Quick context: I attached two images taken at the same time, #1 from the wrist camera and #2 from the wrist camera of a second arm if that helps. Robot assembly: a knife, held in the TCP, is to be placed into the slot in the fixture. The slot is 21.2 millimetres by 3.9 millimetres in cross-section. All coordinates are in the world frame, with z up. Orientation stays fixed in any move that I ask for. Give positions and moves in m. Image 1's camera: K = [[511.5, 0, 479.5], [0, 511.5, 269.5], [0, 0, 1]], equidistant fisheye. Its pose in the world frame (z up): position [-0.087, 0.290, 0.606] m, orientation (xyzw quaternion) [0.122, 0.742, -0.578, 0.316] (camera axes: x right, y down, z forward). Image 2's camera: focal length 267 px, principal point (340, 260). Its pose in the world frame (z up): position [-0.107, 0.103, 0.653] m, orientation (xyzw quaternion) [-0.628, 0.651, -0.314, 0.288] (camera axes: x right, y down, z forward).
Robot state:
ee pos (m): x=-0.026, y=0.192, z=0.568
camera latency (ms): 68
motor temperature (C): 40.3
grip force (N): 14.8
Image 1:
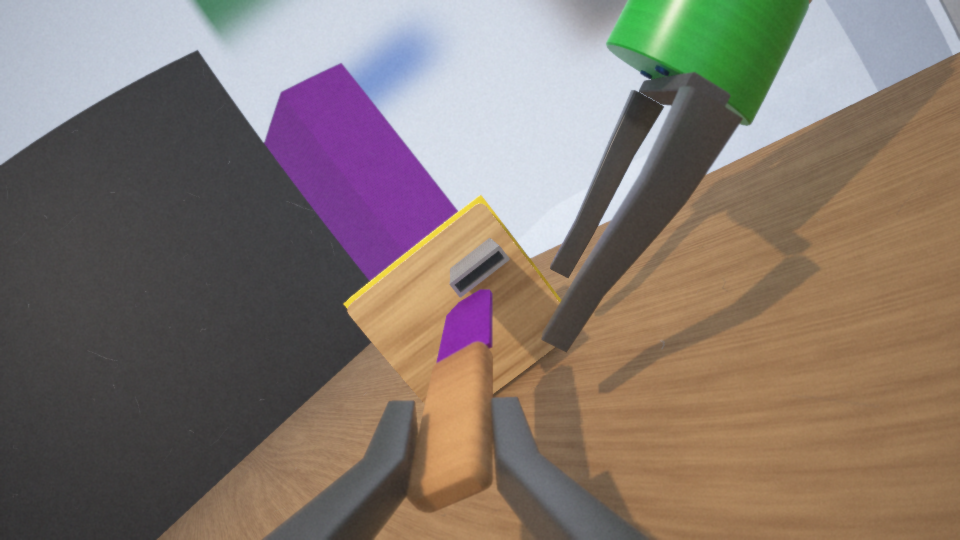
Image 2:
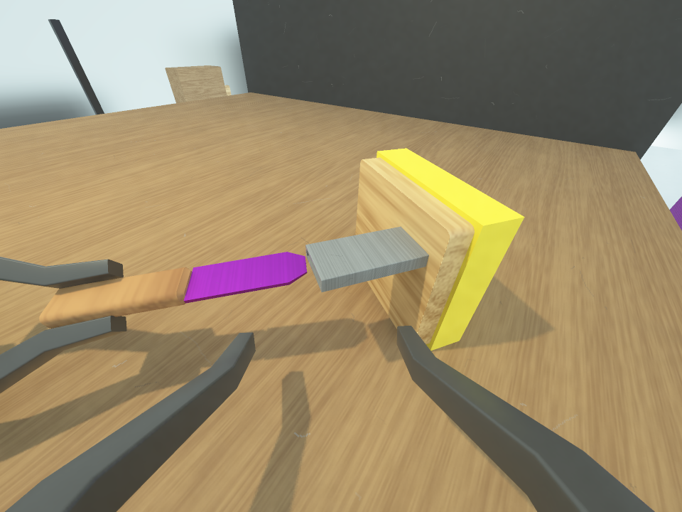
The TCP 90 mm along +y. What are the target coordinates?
x=-0.026, y=0.282, z=0.568
